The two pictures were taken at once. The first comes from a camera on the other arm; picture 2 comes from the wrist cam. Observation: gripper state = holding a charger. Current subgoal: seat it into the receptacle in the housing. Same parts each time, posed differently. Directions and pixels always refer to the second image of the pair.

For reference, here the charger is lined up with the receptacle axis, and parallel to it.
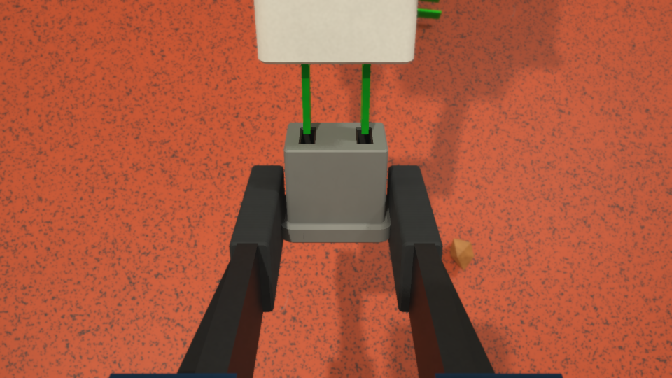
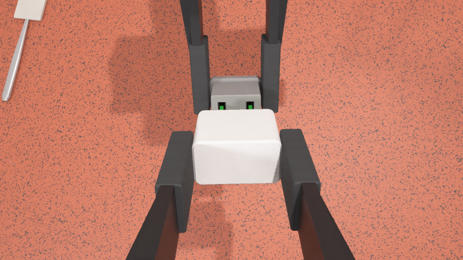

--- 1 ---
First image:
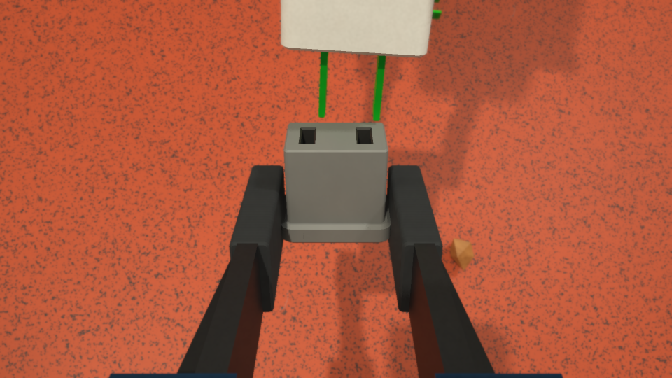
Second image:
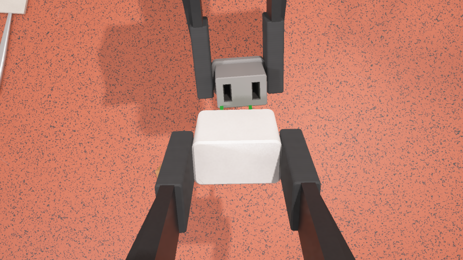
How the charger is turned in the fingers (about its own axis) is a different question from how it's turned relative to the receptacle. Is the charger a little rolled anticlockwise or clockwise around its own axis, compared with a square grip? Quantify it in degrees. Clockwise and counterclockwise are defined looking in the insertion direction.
0°
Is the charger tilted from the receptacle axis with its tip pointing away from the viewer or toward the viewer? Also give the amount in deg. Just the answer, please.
away, 2°
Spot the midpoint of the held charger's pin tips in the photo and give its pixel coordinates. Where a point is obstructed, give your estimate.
(236, 111)

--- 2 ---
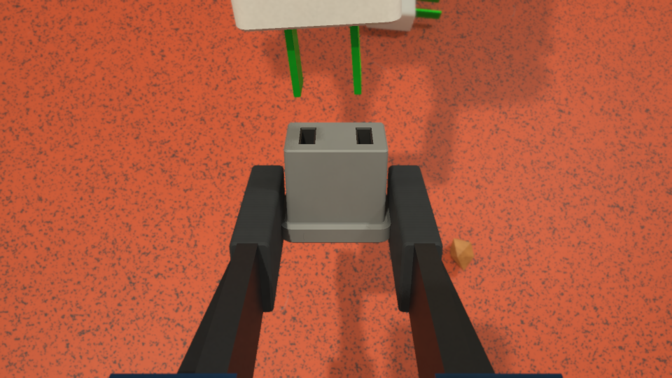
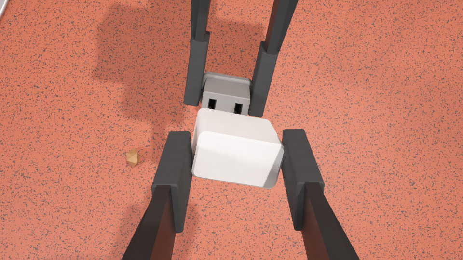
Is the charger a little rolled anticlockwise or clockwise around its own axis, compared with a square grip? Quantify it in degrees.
clockwise, 14°
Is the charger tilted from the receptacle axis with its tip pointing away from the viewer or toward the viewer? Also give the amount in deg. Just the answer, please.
away, 9°
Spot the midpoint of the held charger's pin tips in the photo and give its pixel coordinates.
(227, 119)

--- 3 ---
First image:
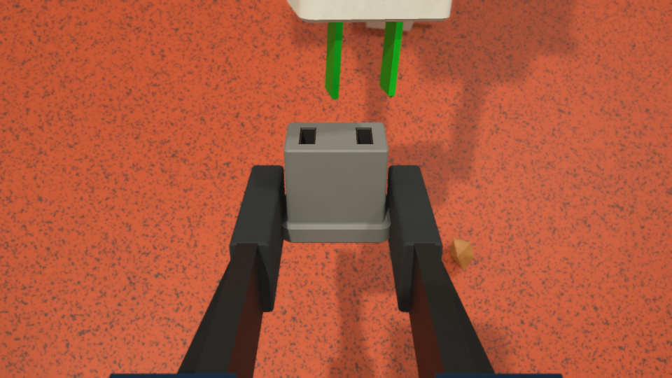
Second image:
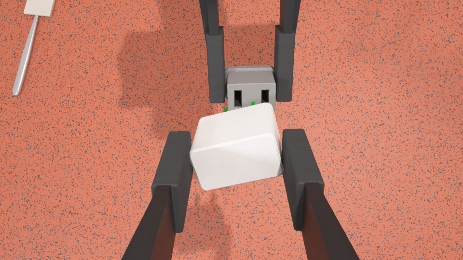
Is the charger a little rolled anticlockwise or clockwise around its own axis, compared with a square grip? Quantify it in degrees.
anticlockwise, 14°
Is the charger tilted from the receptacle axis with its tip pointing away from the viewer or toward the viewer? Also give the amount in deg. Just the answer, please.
0°
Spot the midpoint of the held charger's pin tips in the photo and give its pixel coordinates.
(241, 110)
